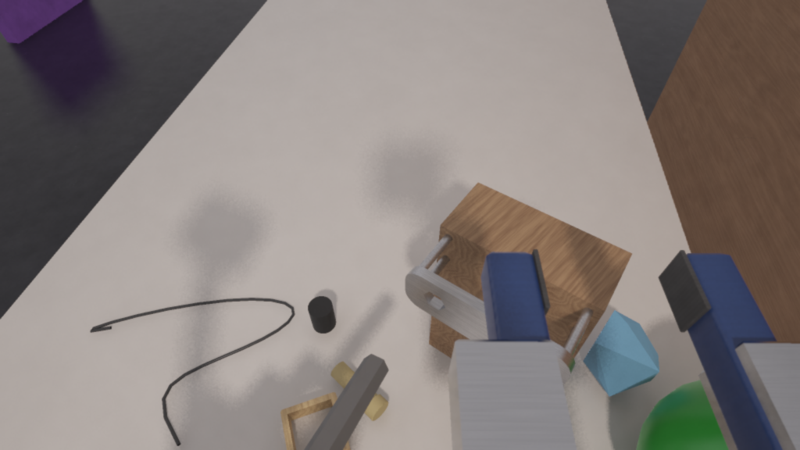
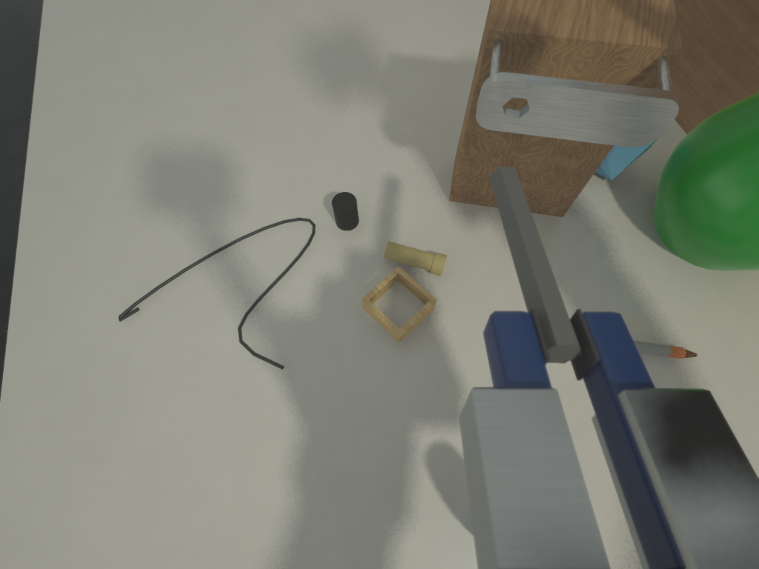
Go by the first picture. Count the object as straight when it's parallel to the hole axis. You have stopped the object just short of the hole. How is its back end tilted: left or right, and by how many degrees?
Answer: Right, 5.7°
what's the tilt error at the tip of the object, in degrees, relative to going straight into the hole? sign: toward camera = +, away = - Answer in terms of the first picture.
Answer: -17.4°
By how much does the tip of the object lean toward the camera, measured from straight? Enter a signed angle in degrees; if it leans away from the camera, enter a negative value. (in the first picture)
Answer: -17.4°
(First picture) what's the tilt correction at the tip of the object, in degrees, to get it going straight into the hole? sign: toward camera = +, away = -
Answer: +17.4°
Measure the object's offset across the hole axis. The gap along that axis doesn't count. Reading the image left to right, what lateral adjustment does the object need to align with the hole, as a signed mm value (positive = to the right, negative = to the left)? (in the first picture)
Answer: +3 mm
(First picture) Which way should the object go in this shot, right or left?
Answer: It should go right.
